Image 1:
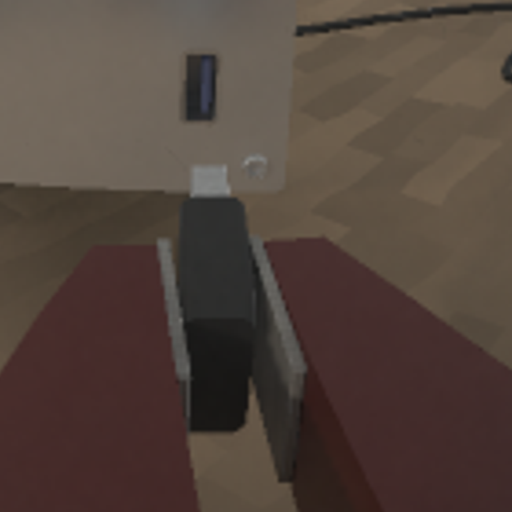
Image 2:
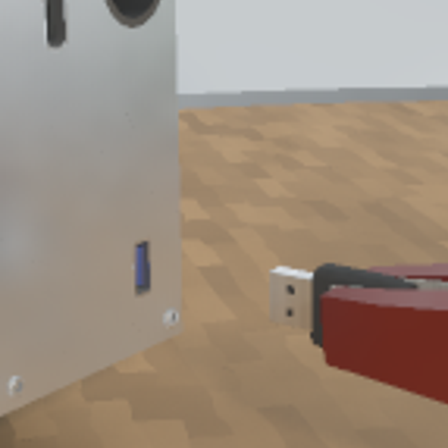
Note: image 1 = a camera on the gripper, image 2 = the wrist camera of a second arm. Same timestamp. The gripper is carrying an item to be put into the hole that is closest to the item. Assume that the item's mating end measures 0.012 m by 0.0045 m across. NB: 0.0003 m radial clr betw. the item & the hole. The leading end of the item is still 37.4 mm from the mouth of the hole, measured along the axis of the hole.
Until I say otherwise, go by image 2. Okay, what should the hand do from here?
It's lined up and straight, so guide it straight in.
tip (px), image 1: (207, 204)
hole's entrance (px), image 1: (200, 88)
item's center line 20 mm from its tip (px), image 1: (211, 295)
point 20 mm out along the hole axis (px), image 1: (204, 143)
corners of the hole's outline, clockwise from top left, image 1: (186, 54), (217, 54), (214, 120), (184, 120)
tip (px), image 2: (274, 294)
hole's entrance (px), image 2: (142, 267)
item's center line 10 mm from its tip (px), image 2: (312, 302)
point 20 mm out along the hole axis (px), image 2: (211, 281)
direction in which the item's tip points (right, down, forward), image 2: [-0.77, -0.27, 0.58]
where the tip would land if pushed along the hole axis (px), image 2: (142, 267)
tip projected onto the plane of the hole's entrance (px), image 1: (200, 87)
